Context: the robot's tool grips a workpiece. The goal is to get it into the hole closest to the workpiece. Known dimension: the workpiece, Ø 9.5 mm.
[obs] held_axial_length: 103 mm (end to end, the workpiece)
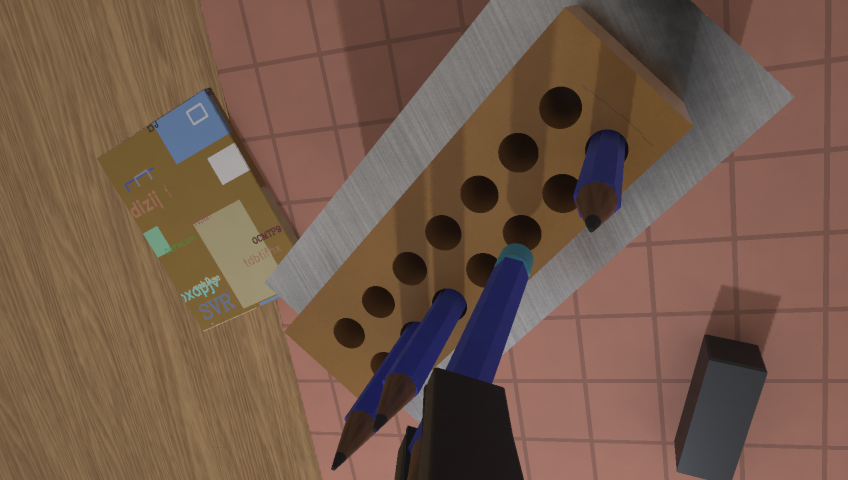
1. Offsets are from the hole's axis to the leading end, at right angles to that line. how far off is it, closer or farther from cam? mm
farther, 4.4 mm
